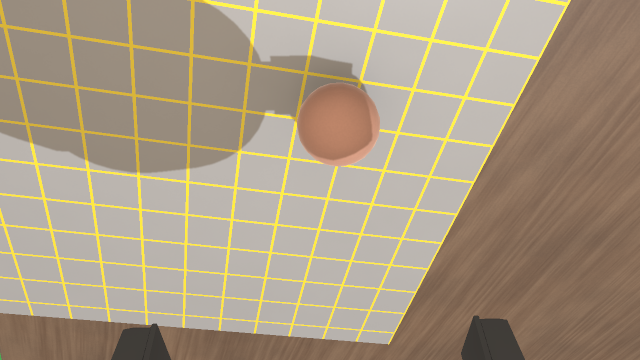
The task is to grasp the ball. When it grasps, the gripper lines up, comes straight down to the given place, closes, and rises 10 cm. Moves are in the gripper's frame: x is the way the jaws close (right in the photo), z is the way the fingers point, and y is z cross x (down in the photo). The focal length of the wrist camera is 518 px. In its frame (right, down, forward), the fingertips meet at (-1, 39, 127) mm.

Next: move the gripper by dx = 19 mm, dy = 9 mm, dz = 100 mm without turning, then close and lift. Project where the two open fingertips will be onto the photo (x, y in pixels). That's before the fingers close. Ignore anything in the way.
(266, 126) and (451, 123)

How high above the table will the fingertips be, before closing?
19 mm

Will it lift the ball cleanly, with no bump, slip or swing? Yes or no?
Yes

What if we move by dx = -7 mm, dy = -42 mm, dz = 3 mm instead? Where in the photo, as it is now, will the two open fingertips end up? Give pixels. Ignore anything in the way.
(86, 216) and (465, 207)
